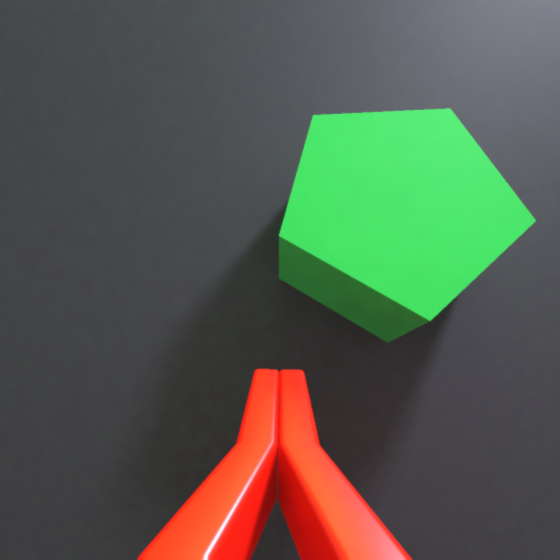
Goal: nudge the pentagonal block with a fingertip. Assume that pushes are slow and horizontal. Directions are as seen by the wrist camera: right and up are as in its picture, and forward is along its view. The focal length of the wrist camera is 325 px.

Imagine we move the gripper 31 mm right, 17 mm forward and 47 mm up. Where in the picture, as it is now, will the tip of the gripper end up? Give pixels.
(374, 235)

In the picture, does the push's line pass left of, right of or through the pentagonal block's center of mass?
Through it

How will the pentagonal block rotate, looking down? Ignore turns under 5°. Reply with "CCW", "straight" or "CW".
straight
